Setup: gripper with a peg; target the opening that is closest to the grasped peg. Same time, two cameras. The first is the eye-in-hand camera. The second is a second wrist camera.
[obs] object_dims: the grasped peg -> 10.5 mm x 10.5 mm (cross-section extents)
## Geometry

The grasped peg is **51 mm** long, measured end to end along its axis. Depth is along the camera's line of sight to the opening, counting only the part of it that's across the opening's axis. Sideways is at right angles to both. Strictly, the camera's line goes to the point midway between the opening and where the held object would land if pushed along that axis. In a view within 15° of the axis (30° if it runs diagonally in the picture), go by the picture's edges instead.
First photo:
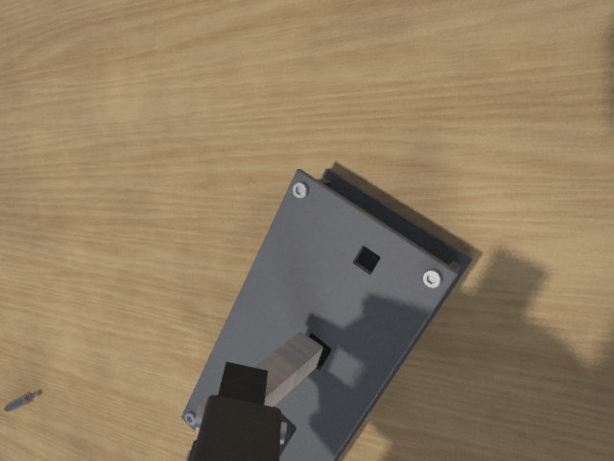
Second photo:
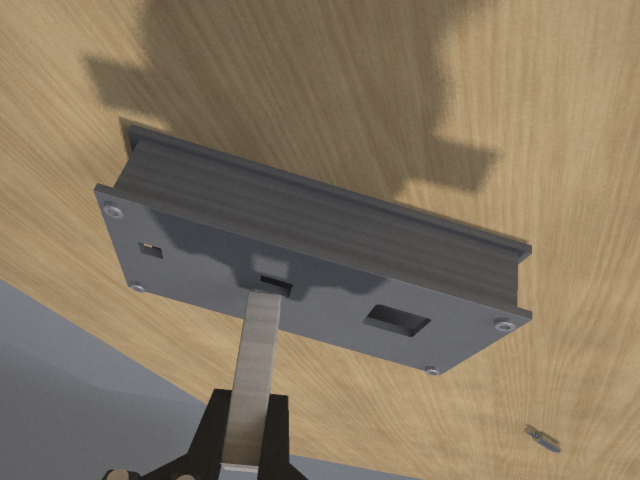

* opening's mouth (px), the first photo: (314, 350)
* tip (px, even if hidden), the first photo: (308, 349)
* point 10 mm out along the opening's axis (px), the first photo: (300, 360)
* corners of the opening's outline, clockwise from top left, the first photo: (309, 330), (332, 349), (319, 371), (297, 352)
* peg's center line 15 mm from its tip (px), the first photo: (284, 369)
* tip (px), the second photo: (265, 297)
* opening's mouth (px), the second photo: (274, 286)
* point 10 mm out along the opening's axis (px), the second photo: (266, 314)
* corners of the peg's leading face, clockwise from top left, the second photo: (250, 290), (279, 293), (279, 304), (251, 301)
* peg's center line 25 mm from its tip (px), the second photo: (254, 375)
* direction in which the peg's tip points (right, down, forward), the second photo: [0.07, -0.86, 0.50]
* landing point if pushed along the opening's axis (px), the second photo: (268, 286)
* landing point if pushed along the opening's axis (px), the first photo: (314, 345)
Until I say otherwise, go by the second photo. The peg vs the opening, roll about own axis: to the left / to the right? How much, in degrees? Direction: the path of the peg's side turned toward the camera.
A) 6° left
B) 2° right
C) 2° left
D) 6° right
A
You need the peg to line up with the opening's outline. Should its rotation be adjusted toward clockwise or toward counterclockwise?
It should be adjusted toward clockwise.
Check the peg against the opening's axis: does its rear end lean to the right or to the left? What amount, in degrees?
8° right
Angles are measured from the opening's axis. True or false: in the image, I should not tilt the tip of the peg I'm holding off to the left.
True
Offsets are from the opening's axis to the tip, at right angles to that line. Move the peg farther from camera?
No
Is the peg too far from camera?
Yes
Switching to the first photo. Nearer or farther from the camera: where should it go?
farther
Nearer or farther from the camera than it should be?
nearer
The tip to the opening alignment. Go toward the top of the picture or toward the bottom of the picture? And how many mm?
1.7 mm down
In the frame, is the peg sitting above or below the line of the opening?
Above
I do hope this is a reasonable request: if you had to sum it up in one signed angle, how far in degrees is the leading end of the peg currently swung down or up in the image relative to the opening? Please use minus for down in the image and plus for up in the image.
+3°
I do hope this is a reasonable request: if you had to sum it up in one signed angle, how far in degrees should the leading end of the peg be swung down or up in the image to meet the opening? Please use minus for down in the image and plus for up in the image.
-3°
